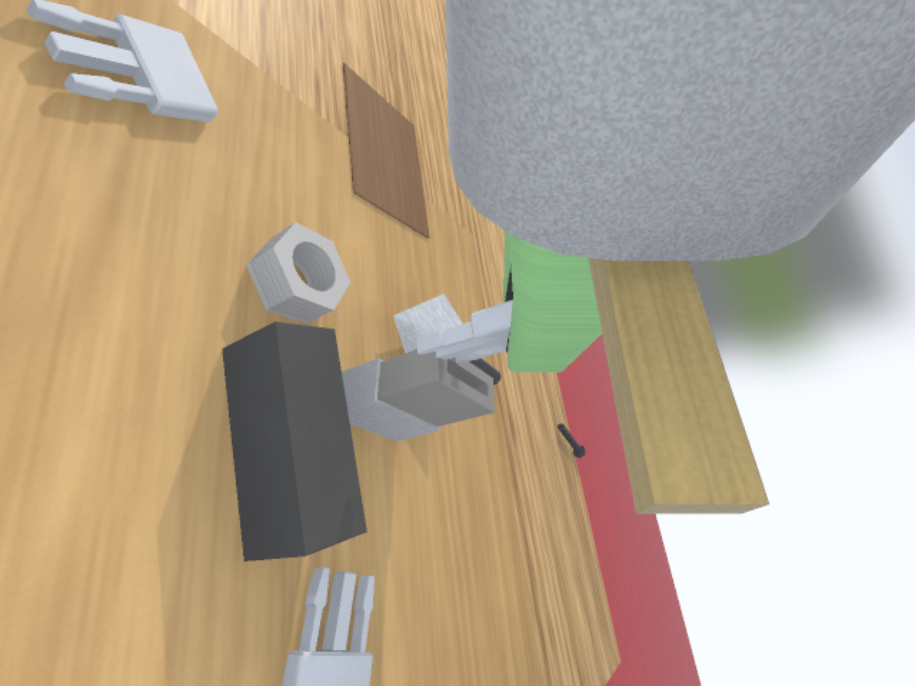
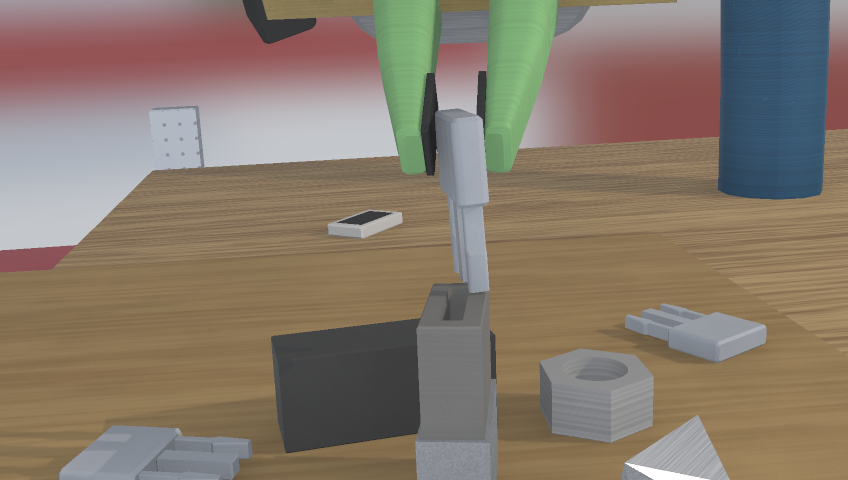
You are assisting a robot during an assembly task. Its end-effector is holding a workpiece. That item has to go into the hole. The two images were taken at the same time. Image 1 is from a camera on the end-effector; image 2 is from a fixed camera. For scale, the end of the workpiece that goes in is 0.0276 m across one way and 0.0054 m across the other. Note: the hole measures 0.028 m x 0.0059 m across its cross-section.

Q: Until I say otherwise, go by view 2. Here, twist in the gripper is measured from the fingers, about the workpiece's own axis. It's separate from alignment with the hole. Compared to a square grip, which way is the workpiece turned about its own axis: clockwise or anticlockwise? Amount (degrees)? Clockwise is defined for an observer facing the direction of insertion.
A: 15° anticlockwise

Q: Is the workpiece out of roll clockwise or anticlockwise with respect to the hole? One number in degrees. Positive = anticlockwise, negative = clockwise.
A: 15

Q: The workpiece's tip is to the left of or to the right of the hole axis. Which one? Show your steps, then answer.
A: Tip at (471, 280), hole at (455, 303)
Gap along the axis ≈ 0.5 mm
Pushed straight in, it lands at (471, 282)
Its miss has a component of 16.4 px to the right
Scale that way ≈ 3.7 px/mm
Offset = 16.4 / 3.7 = 4.4 mm
Answer: right

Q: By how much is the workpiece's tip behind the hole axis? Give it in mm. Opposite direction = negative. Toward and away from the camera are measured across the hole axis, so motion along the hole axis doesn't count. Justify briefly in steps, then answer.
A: View 2: tip at (471, 280), hole at (455, 303)
View 1: tip at (439, 351), hole at (468, 378)
Let g be the gap along the axis, d the offset away from view 2's camera, and s the offset to the right in view 2
s ≈ 4.4 mm
In view 2 it looks 6.2 mm out along the axis: 0.95 g + 0.3 d = 6.2
In view 1 it looks -7.3 mm out along the axis: 0.87 g - 0.45 d + 0.21 s = -7.3
Solving: g = 0.5 mm, d = 19.2 mm
Answer: 19.2

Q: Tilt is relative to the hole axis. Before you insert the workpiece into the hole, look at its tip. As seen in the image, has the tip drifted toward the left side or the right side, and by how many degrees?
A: The right side, 3 degrees

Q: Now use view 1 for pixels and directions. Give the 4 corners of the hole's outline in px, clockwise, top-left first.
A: (447, 357), (487, 384), (488, 397), (447, 372)

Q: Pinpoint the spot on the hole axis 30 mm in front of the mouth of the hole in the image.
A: (539, 357)

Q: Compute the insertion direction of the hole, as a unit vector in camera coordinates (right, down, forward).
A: [-0.82, 0.29, 0.50]

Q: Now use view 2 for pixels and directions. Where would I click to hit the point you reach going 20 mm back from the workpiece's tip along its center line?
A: (465, 210)

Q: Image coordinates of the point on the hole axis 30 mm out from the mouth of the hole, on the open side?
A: (451, 189)

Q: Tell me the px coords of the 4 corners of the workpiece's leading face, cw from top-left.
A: (454, 271), (472, 268), (489, 290), (470, 293)

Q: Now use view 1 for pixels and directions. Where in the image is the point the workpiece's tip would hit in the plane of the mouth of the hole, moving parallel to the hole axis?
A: (438, 352)

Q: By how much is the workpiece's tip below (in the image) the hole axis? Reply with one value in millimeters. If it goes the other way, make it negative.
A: -12.9
